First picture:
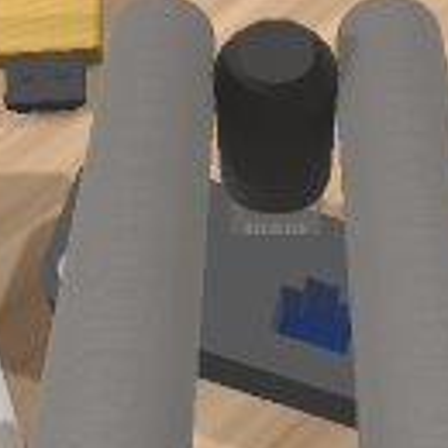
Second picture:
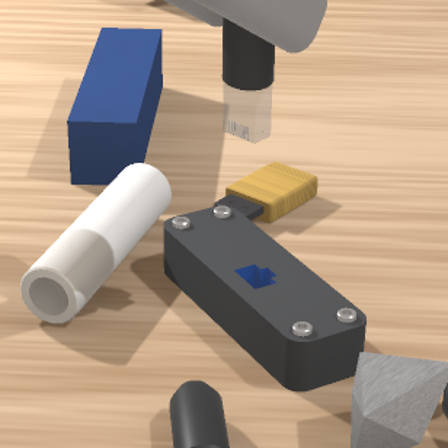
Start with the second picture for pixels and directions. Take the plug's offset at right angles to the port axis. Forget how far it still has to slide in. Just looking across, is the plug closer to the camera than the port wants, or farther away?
farther away

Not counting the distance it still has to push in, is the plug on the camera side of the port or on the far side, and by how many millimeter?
On the far side, 5 mm.

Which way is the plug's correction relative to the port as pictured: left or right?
Right

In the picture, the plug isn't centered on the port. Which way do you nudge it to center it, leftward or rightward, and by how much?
Rightward, 3 mm

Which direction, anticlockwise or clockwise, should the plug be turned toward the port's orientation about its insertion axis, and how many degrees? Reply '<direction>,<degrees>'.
clockwise,17
